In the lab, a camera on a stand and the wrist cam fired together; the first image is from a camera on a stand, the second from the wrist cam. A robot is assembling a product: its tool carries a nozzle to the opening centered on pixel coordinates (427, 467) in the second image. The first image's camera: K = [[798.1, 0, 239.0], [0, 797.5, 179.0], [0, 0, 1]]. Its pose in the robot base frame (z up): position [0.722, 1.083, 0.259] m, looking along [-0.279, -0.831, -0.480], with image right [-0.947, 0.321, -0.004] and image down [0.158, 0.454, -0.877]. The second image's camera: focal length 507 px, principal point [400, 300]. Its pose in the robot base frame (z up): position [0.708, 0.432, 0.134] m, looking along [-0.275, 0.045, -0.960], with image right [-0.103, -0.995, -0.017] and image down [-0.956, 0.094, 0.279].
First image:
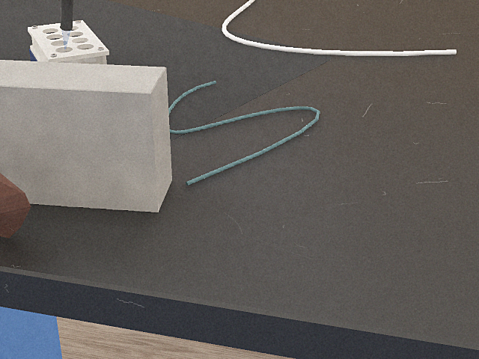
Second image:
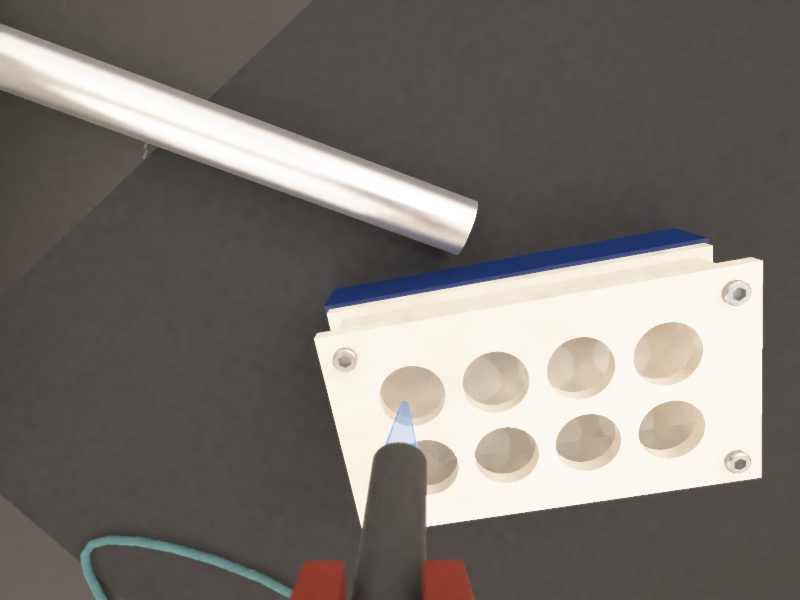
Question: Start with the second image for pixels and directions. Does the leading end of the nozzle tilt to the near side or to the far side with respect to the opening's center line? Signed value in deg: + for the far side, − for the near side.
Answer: -8.3
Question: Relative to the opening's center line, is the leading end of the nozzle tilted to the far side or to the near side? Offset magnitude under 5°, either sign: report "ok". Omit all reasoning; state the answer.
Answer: near side
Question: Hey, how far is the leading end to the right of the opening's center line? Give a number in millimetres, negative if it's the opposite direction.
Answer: -4.5
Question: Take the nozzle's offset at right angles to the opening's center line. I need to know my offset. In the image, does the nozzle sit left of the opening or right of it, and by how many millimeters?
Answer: Left of it, 4.5 mm
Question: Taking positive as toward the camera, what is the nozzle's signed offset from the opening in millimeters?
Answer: +16.7 mm
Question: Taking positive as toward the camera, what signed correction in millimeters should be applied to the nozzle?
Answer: -16.7 mm
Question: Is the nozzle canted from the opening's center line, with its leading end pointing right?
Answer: yes
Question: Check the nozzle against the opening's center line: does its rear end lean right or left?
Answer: left
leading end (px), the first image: [65, 48]
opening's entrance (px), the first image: [85, 46]
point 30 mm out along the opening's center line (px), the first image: [81, 11]
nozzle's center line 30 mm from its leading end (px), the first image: [66, 14]
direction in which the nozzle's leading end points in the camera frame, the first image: [-0.15, 0.86, 0.48]
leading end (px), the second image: [404, 403]
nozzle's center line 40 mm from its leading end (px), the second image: [390, 573]
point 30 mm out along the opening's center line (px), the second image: [433, 574]
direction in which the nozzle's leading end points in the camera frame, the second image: [0.06, -0.42, 0.91]
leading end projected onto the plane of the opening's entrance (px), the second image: [404, 401]
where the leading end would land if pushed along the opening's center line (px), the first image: [65, 50]
